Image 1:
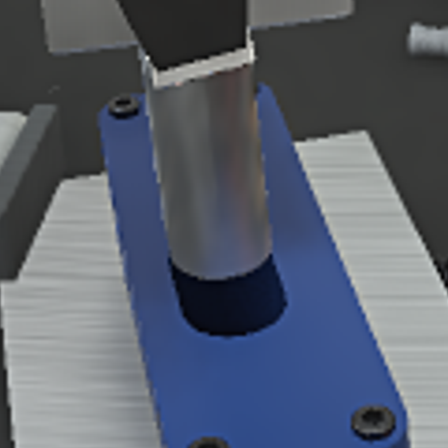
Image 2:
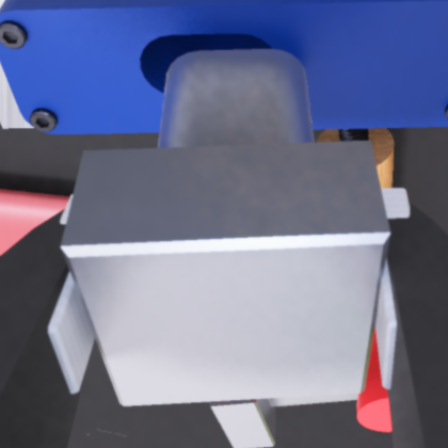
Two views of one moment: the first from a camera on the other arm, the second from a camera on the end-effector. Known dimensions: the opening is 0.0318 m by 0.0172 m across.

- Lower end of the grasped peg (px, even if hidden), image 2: [236, 78]
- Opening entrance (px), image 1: [225, 277]
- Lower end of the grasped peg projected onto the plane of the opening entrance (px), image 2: [238, 66]
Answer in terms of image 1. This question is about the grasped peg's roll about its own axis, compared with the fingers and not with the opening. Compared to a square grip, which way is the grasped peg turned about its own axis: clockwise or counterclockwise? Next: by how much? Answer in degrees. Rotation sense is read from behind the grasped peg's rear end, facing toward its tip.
1.9° clockwise
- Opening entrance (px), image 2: [209, 66]
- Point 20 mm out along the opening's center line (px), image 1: [212, 178]
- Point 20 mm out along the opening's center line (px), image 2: [200, 122]
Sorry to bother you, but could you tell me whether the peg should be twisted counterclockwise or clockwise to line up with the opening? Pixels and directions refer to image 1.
Counterclockwise
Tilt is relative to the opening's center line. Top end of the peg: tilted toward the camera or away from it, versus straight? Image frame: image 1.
Away
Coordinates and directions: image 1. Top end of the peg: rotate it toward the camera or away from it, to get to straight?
Toward
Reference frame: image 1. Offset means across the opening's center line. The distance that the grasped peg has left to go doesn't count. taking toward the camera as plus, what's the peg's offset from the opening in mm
-6.6 mm
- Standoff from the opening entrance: 4.6 mm
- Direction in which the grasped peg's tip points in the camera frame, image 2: [-0.06, -0.71, 0.70]
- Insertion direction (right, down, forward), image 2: [0.00, -0.71, 0.71]
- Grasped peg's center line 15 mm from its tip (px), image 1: [206, 155]
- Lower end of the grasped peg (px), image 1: [216, 232]
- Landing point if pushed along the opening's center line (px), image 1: [219, 254]
